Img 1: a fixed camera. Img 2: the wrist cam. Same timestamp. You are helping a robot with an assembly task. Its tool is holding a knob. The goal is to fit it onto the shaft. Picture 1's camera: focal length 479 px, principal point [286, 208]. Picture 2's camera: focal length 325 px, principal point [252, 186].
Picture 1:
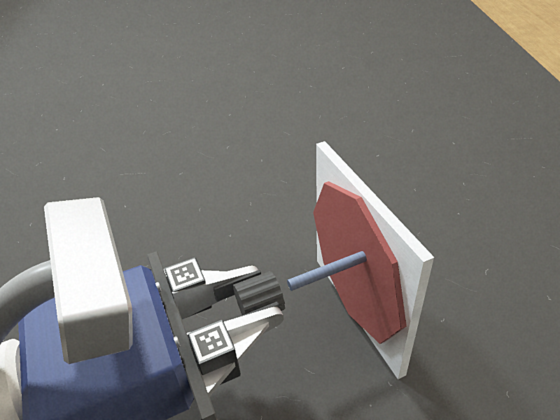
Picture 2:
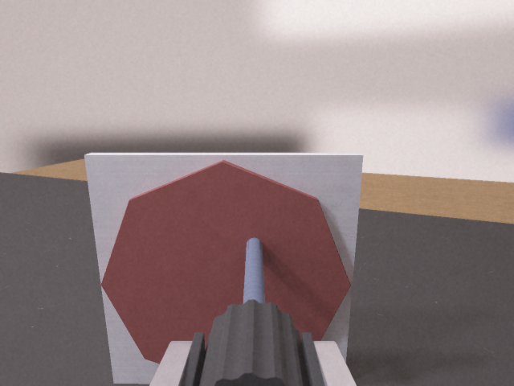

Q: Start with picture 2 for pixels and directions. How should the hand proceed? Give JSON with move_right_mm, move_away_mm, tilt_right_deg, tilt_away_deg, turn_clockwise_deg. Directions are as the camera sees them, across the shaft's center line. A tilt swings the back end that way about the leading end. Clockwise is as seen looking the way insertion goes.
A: {"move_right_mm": 0.0, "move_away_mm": 0.0, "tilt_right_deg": 1, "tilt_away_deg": -1, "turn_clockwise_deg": 0}
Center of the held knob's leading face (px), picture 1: [277, 290]
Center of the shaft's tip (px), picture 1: [289, 285]
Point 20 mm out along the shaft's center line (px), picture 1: [253, 299]
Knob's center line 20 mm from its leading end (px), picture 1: [240, 304]
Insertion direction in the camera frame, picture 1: [0.91, -0.31, 0.28]
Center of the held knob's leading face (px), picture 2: [254, 339]
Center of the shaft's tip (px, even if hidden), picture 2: [254, 319]
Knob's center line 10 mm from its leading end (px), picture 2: [253, 374]
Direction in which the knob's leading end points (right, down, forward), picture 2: [0.02, -0.26, 0.97]
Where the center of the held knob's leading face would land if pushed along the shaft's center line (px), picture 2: [254, 319]
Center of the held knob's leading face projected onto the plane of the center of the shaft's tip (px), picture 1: [289, 285]
